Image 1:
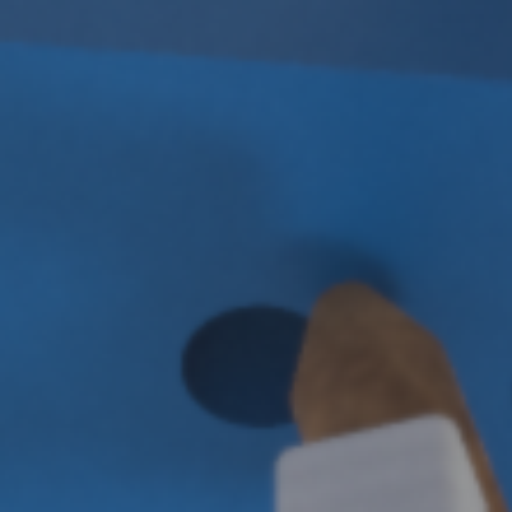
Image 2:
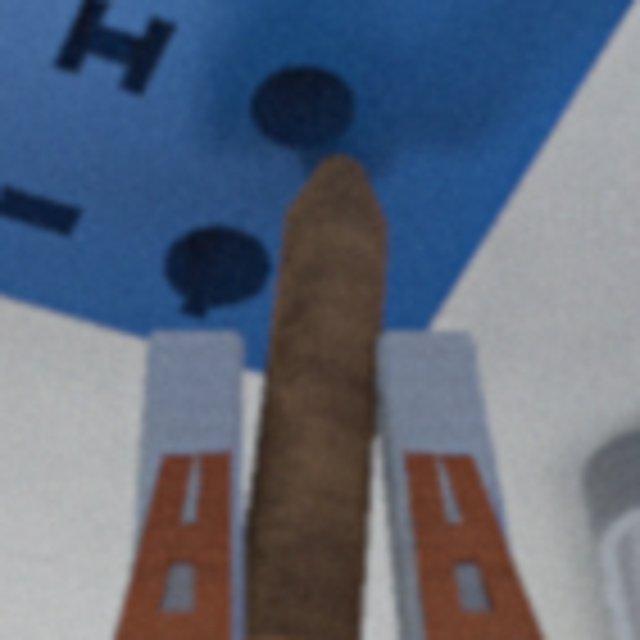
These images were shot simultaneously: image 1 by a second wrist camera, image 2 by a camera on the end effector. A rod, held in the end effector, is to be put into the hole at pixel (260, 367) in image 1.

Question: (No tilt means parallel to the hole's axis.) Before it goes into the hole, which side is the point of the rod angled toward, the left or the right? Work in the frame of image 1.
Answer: It's angled toward the left.
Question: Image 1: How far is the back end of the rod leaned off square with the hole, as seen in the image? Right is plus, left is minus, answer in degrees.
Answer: 15°
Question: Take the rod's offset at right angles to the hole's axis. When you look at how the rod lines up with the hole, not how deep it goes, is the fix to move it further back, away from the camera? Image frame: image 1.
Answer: Yes
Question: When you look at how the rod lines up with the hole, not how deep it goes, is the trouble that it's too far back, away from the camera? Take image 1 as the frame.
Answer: No
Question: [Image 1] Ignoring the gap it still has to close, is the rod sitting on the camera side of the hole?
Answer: Yes
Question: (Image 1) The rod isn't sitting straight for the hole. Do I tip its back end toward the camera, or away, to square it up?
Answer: Toward
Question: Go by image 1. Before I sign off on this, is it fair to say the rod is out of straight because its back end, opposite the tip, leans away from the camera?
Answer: Yes
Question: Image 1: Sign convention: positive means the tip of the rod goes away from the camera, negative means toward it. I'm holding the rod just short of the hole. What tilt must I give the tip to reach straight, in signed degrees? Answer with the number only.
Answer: 4
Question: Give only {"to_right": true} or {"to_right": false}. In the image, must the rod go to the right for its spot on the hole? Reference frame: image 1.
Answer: {"to_right": false}
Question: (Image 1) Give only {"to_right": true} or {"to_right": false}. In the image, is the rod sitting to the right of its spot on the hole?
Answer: {"to_right": true}
